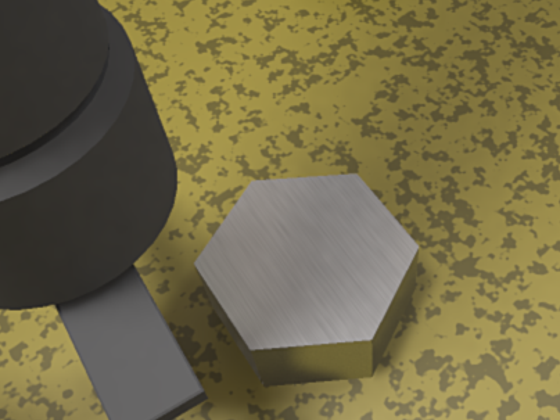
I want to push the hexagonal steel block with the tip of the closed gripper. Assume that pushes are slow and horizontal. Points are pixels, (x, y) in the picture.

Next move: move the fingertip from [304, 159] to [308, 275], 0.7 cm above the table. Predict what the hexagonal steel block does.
It slides along with almost no turn.
